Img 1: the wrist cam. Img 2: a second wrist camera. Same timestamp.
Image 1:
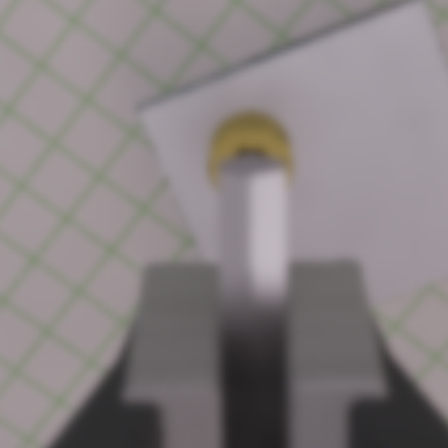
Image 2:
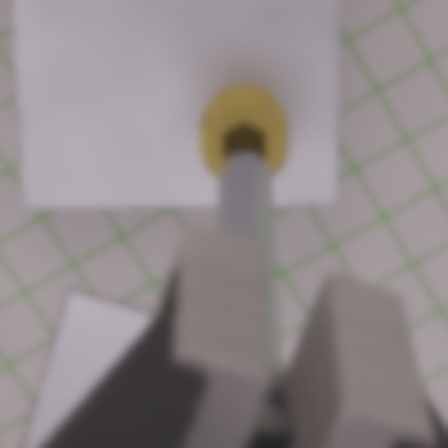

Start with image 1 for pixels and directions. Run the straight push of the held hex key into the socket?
Not yet. Twist the held hex key 21 degrees anticlockwise, as seen from its tail end. Then slide it straight in.
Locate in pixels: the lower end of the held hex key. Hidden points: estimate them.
(251, 194)
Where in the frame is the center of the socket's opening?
(250, 168)
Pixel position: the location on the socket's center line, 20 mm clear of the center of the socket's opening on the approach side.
(251, 214)
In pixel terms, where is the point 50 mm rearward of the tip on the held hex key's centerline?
(253, 341)
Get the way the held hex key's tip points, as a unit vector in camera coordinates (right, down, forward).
[0.00, -0.35, 0.94]
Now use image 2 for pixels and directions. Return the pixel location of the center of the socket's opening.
(244, 146)
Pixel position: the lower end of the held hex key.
(244, 174)
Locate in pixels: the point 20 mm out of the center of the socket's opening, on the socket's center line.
(245, 196)
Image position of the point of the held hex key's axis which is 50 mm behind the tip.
(247, 329)
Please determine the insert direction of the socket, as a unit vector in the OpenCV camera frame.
[0.00, -0.35, 0.94]
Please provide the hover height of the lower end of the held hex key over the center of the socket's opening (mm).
11.7 mm
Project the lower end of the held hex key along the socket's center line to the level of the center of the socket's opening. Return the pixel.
(244, 146)
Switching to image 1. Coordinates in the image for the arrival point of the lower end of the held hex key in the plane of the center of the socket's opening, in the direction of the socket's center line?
(250, 168)
